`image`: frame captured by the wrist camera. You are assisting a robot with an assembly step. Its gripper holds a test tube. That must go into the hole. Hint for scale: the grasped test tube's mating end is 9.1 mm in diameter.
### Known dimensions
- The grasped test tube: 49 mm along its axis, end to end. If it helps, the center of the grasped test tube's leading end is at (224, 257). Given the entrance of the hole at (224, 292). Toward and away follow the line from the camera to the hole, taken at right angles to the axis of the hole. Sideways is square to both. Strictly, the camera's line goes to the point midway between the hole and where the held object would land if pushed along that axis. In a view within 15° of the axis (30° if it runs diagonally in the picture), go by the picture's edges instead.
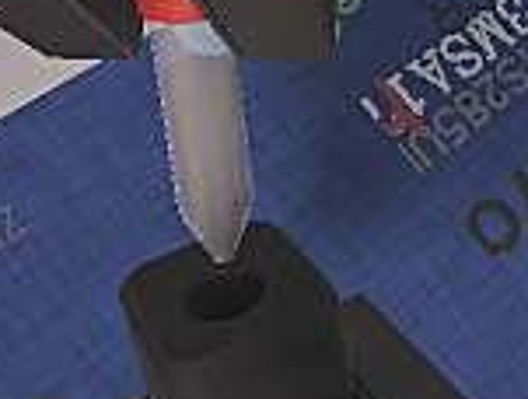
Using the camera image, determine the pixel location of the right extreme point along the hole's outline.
(265, 280)
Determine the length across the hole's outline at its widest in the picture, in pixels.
88
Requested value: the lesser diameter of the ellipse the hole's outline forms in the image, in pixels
52
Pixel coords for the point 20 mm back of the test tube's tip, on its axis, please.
(205, 123)
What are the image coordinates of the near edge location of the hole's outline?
(230, 319)
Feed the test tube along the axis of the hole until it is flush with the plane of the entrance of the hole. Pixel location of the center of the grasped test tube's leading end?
(232, 295)
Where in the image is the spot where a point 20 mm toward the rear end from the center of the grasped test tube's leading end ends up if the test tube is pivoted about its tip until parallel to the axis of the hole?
(193, 123)
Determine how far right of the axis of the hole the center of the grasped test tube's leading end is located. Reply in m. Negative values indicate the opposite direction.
+0.0010
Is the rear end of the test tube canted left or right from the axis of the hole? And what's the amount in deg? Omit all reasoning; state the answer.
4 degrees right
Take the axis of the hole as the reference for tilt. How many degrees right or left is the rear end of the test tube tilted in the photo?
4° right.
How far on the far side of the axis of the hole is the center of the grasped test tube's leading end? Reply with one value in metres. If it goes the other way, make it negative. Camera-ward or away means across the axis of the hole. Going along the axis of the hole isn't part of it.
-0.0009
